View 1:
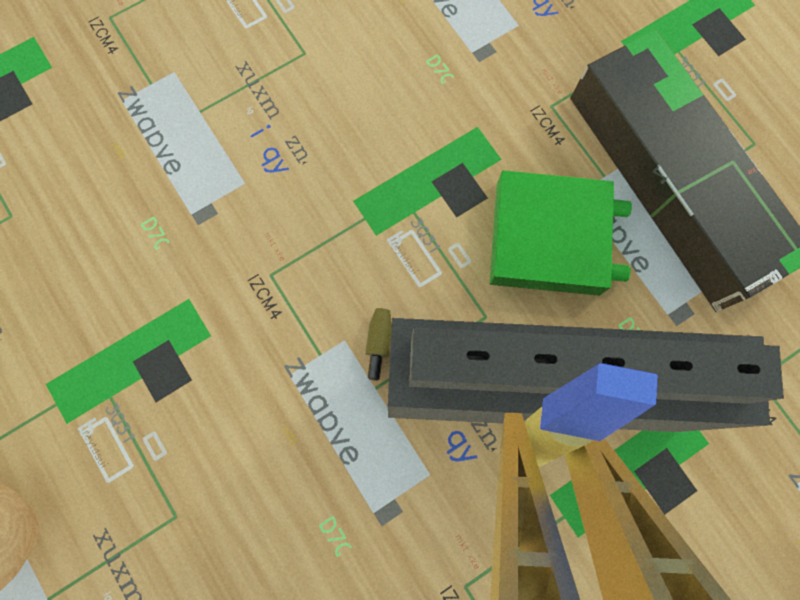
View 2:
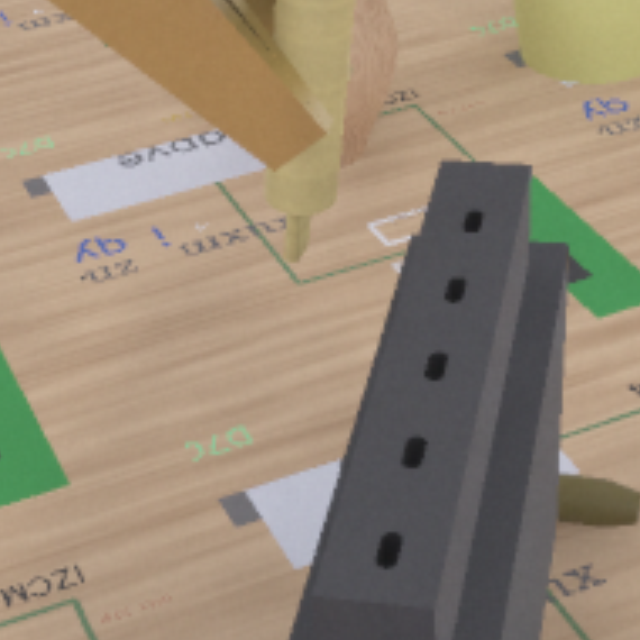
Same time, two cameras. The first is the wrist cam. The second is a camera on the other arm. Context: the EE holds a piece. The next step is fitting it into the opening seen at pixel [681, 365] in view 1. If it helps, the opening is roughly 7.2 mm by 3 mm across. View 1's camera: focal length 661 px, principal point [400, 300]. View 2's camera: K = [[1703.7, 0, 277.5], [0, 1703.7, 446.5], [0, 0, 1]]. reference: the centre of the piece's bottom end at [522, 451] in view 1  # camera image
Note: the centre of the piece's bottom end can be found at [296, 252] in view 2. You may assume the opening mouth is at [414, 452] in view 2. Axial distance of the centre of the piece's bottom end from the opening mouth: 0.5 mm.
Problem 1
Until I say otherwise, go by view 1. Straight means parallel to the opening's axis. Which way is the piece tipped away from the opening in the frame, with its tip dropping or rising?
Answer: dropping

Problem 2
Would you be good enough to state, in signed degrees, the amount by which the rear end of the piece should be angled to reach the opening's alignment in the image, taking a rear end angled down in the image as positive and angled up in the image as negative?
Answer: +7.0°

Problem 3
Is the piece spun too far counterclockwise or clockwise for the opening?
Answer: Clockwise

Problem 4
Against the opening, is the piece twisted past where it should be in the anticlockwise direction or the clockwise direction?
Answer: clockwise

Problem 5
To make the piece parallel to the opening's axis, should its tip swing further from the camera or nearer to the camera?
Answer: further

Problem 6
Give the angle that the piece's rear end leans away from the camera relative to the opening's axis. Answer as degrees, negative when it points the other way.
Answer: +2.6

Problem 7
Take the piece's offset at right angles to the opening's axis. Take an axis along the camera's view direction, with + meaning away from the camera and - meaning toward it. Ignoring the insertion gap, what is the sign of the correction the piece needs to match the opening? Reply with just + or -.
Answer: +

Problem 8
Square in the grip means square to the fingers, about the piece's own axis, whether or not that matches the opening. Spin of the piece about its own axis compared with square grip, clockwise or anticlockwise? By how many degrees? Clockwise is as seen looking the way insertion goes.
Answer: 8.1° clockwise

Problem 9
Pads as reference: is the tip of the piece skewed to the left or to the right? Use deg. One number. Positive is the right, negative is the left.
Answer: -0.8
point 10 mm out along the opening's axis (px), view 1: [696, 361]
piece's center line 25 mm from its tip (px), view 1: [542, 438]
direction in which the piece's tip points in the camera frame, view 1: [-0.04, 0.35, 0.94]
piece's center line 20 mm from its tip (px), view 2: [304, 148]
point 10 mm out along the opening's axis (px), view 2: [412, 396]
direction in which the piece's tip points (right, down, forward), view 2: [-0.06, 0.75, 0.66]
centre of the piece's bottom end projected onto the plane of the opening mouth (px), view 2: [296, 254]
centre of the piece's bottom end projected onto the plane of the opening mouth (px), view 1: [522, 451]

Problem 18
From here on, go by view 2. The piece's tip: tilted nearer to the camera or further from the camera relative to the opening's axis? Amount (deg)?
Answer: 2.4° further
